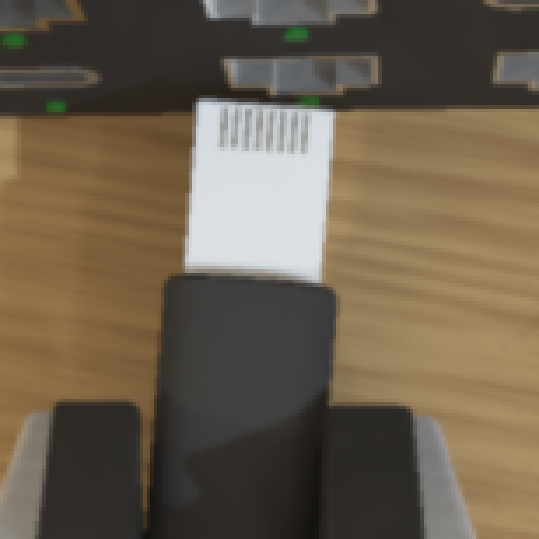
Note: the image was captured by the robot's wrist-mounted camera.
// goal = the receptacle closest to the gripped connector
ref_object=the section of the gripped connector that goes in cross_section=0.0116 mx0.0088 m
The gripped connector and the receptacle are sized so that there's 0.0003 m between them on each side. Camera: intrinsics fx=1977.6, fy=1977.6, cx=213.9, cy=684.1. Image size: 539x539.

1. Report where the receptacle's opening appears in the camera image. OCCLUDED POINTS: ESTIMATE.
(302, 72)
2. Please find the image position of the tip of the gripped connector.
(265, 112)
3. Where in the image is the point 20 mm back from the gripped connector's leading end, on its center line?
(246, 343)
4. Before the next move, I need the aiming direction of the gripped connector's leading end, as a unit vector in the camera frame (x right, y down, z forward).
[0.08, -0.99, -0.07]
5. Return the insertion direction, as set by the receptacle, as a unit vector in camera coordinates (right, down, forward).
[0.01, -1.00, -0.02]
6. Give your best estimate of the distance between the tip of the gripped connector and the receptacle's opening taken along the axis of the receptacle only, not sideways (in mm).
3.5
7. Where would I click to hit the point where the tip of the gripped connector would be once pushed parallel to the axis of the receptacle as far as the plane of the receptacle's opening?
(266, 72)
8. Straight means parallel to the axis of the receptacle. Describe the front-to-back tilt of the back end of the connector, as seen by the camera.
Leaning away from the camera
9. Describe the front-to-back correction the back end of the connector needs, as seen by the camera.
Leaning toward the camera
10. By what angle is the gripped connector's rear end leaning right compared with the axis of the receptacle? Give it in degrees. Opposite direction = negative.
-4
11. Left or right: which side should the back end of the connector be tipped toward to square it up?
Right
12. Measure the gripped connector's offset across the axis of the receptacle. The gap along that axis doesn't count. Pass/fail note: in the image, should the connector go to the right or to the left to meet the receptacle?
To the right
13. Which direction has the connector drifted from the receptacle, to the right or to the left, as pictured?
It has drifted to the left.
